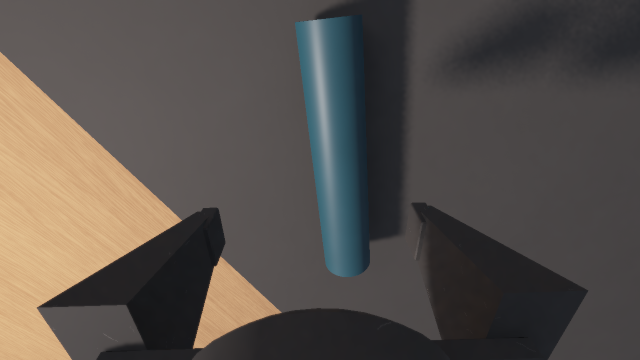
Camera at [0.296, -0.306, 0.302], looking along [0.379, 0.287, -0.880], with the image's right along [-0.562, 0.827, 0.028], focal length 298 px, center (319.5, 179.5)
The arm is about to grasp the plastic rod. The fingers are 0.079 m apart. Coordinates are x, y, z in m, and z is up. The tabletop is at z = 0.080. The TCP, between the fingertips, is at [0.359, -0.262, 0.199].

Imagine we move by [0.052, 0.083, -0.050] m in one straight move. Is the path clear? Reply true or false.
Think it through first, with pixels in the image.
Path of the gripper's tip: [315, 223] to [369, 281]
Height above the table: 0.119 m to 0.069 m
Nothing is in the way.
Answer: true

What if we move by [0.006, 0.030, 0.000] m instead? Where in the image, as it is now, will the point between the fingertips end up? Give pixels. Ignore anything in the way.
[362, 261]

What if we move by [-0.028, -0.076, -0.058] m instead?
[216, 45]

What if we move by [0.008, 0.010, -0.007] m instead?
[323, 235]
